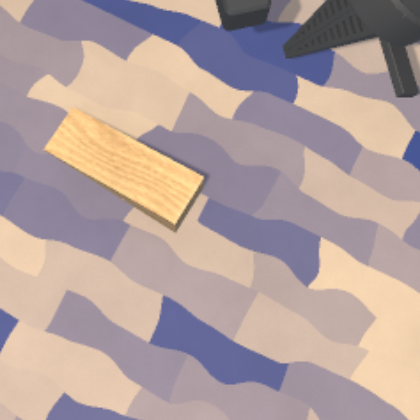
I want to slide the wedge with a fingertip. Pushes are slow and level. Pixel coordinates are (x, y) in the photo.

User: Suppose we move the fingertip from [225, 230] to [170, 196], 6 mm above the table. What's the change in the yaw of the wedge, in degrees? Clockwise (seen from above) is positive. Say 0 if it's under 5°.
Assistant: 0
